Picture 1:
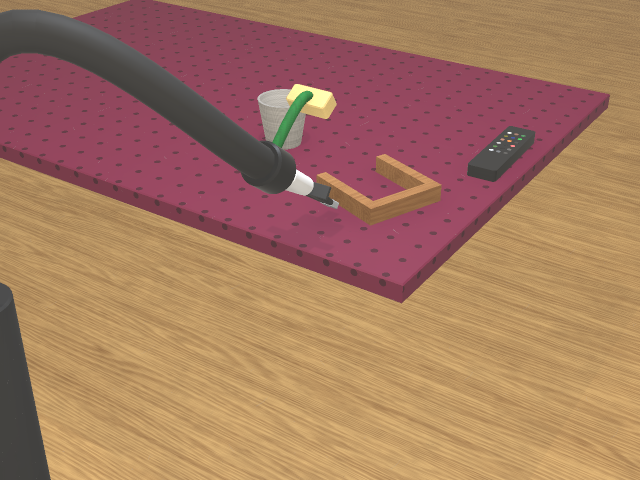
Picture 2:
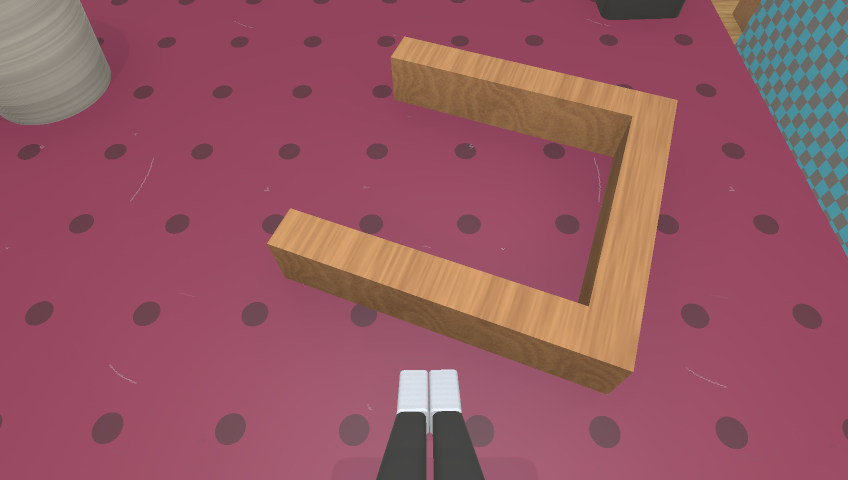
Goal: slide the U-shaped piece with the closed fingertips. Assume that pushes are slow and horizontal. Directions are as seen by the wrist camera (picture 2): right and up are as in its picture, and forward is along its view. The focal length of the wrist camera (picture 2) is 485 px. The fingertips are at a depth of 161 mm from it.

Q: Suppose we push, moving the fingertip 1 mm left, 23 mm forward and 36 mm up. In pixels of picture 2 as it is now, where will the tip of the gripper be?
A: (426, 268)

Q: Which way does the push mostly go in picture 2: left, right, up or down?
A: up

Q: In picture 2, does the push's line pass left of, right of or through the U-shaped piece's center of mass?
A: Left of it

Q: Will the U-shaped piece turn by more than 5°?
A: Yes.
